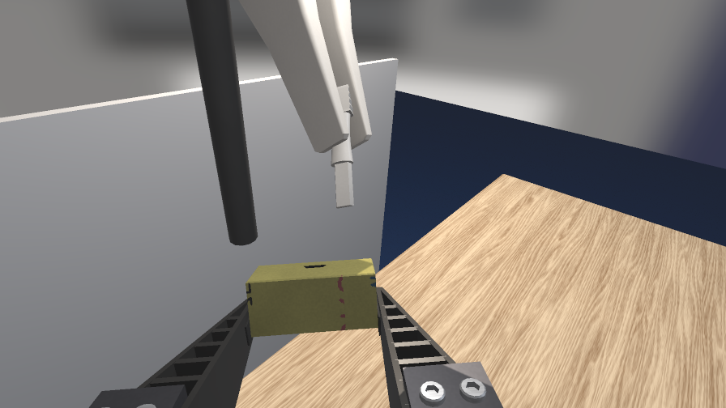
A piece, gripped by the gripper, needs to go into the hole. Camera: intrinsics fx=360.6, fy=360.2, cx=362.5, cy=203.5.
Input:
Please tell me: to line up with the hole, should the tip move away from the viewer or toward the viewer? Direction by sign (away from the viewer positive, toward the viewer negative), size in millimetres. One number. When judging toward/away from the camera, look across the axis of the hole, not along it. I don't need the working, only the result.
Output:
-9

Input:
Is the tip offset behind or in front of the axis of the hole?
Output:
Behind

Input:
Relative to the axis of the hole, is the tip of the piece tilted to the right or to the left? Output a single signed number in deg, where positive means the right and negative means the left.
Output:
-2

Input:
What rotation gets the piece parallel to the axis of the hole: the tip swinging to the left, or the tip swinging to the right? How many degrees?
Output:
Right, 2 deg

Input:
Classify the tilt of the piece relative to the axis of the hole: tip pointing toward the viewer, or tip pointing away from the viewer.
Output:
Toward

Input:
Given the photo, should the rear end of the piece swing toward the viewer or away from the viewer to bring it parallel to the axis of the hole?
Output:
Toward

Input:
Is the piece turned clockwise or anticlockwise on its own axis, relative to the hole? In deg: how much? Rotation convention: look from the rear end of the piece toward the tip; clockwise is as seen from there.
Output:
Clockwise, 20 deg
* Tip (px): [344, 206]
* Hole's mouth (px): [314, 266]
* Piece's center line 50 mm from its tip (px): [338, 92]
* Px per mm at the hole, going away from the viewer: 0.9
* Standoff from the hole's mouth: 19 mm
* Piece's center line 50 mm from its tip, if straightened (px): [335, 67]
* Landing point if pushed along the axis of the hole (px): [347, 256]
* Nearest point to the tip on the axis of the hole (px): [310, 212]
